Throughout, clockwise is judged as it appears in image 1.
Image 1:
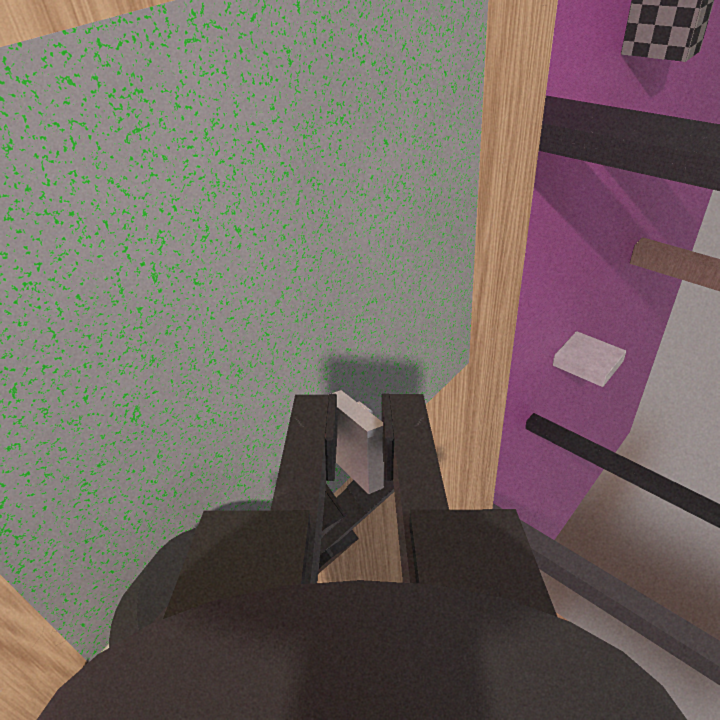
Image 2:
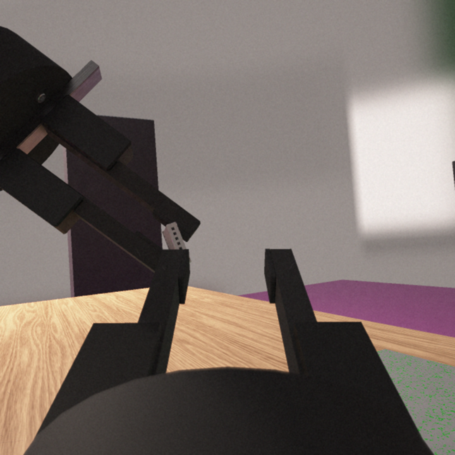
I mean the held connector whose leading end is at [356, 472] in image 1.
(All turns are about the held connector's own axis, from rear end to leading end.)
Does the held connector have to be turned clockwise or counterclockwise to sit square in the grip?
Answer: clockwise
